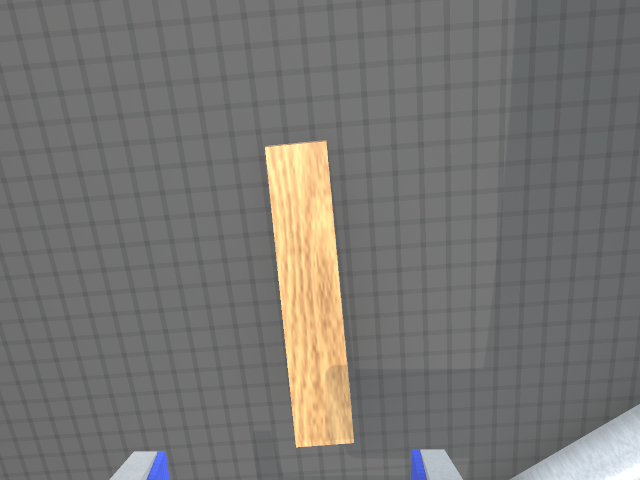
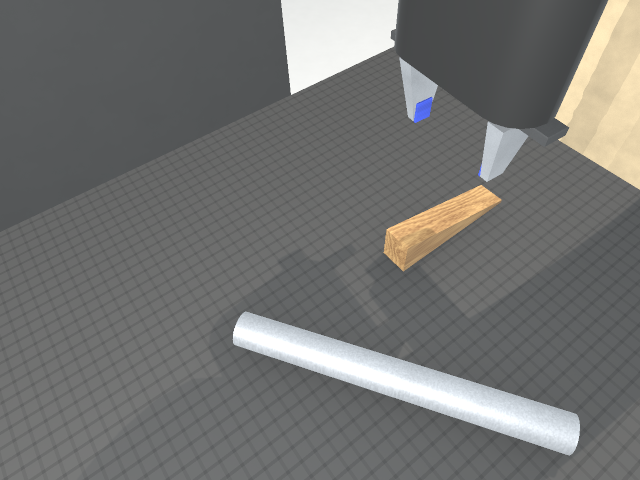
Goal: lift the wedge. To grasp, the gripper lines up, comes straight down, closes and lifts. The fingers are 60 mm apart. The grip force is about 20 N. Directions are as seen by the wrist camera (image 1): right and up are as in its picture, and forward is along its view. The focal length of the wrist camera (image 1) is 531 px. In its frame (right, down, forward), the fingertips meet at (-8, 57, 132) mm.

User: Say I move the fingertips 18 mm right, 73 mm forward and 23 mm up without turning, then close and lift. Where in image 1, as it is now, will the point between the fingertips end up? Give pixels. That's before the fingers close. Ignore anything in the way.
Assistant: (348, 328)

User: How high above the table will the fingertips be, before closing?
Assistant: 14 mm

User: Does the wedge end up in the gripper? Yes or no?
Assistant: Yes

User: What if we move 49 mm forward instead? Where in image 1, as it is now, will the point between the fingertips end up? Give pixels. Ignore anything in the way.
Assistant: (297, 407)

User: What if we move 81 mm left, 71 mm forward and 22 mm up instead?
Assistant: (88, 331)
